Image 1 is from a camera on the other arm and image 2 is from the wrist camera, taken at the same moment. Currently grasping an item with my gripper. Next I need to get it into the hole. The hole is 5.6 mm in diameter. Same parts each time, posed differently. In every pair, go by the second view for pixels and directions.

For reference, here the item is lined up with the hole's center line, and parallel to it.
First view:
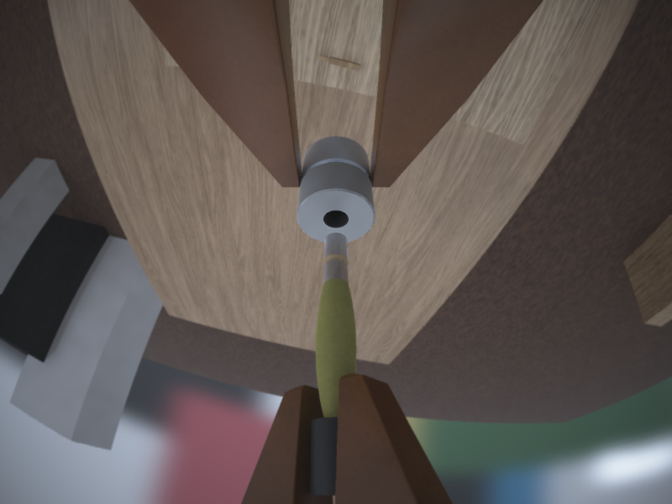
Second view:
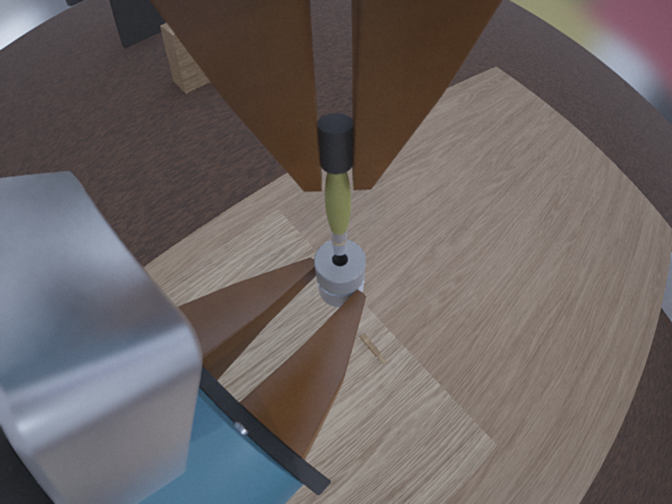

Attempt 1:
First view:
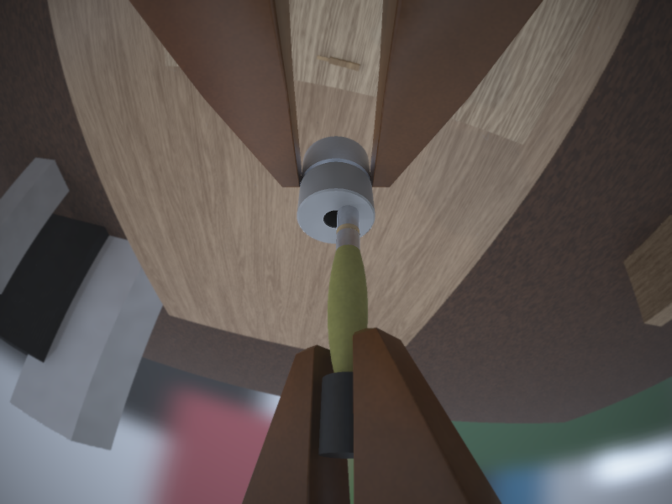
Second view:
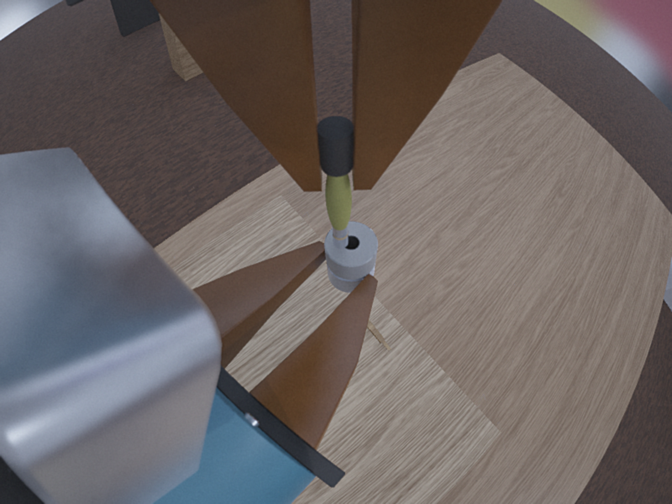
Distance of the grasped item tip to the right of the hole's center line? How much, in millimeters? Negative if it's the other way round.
-3.7
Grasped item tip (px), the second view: (340, 242)
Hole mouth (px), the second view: (351, 242)
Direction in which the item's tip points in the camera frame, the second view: [0.03, 0.46, 0.89]

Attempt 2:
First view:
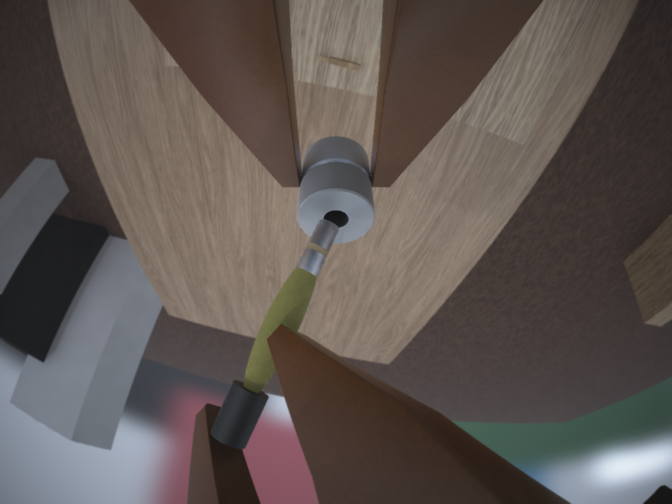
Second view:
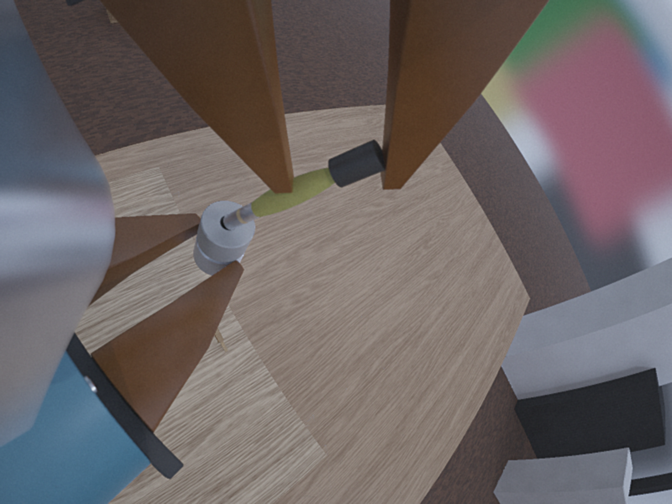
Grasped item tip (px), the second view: (229, 222)
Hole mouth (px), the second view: (228, 222)
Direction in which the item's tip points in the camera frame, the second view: [-0.85, 0.28, 0.44]

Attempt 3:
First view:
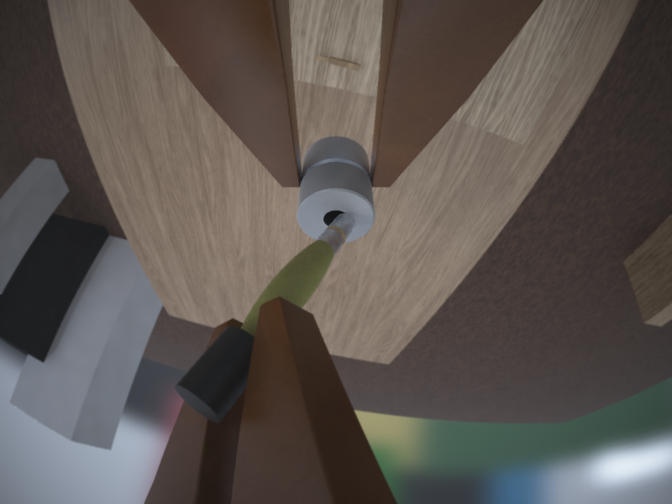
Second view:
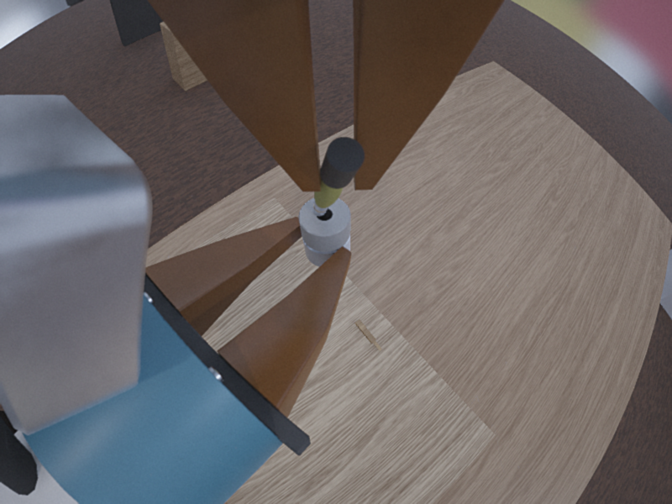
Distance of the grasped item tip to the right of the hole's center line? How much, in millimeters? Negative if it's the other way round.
-1.9
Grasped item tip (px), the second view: (318, 209)
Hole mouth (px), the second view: (324, 214)
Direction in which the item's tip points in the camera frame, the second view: [-0.16, 0.10, 0.98]

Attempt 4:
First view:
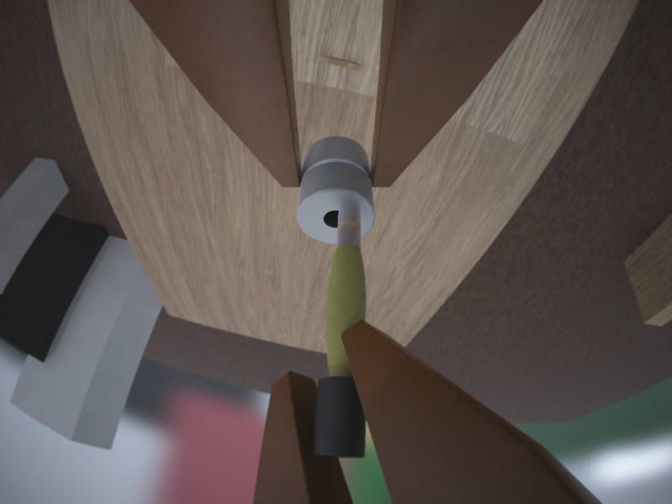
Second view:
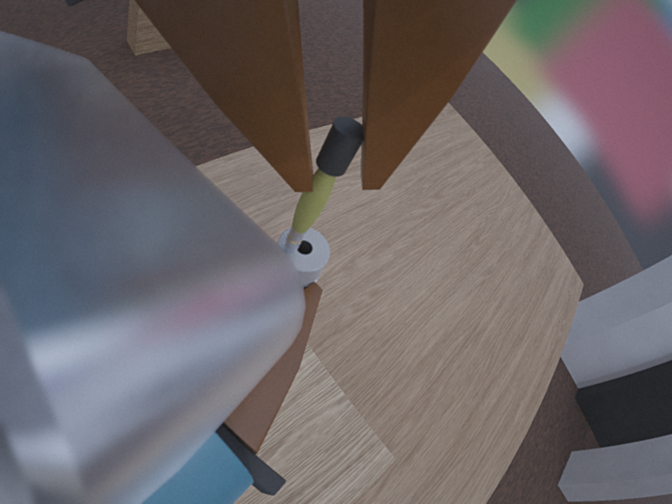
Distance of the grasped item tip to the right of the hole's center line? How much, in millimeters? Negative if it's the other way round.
-4.7
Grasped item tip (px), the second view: (290, 247)
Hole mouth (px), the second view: (304, 247)
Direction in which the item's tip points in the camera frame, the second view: [-0.36, 0.51, 0.78]
